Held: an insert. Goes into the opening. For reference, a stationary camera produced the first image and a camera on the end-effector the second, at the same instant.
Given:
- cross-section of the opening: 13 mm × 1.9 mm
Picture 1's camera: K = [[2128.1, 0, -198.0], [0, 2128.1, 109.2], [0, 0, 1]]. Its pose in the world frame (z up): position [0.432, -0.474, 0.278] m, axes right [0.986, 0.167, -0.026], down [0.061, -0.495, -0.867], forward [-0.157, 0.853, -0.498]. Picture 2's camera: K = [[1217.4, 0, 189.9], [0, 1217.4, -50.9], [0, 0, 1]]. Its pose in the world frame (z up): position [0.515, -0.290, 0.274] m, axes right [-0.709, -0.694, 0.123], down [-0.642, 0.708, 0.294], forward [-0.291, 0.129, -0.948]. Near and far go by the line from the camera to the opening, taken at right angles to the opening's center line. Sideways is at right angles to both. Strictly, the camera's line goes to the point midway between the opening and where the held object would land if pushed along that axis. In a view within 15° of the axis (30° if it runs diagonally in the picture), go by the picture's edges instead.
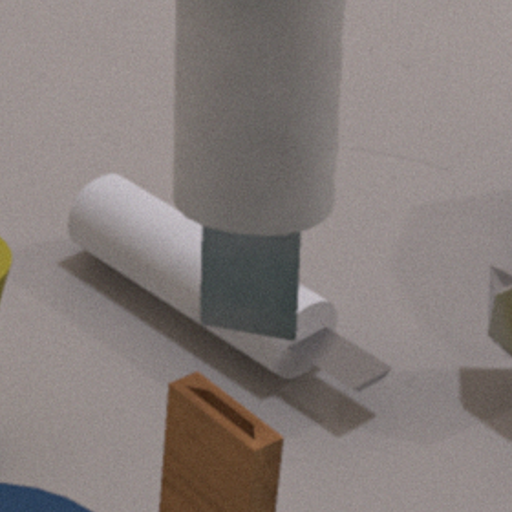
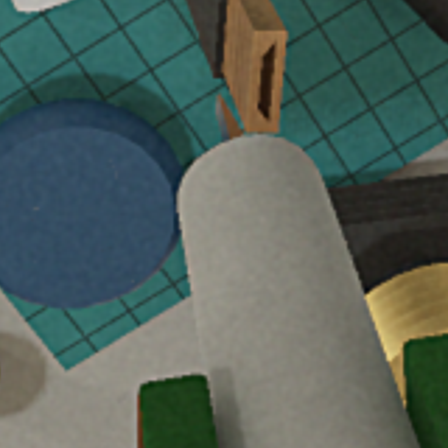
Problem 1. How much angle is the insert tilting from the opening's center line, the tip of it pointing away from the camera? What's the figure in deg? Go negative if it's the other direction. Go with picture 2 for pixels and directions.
-4.4

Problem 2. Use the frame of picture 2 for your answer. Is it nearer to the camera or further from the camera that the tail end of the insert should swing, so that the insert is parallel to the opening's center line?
nearer

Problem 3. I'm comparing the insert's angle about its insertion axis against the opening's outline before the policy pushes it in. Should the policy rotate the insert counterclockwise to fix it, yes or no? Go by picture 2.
No.

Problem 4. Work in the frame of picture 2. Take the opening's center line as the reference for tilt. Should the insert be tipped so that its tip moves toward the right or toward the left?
Its tip should move toward the left.

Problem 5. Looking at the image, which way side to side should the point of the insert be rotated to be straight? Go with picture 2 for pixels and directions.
Left
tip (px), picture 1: (249, 329)
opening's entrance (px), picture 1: (225, 409)
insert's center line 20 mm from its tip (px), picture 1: (254, 185)
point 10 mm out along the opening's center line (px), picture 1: (231, 343)
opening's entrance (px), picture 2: (266, 82)
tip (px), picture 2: (233, 126)
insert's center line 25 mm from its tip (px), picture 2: (261, 233)
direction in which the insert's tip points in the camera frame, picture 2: [-0.10, -0.38, 0.92]
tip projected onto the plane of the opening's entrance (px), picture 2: (224, 102)
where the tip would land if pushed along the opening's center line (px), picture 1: (244, 380)

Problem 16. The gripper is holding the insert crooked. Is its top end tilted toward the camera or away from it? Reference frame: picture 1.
away

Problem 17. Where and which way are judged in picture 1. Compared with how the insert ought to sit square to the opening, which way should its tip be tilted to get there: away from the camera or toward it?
Away from the camera
